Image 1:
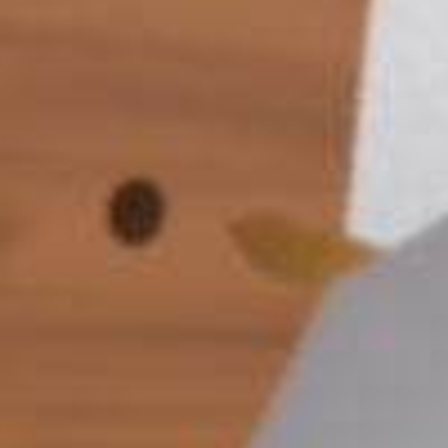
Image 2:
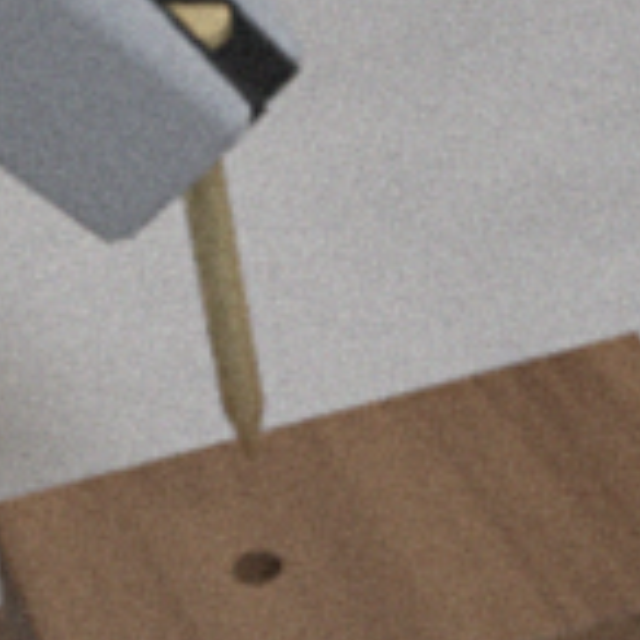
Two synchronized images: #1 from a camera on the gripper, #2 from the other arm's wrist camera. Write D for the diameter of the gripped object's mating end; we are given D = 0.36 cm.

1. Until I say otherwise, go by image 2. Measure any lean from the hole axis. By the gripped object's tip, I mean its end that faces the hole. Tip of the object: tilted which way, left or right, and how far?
4.5° to the right
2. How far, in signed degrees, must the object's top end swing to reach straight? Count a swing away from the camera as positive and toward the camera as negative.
-3.9°
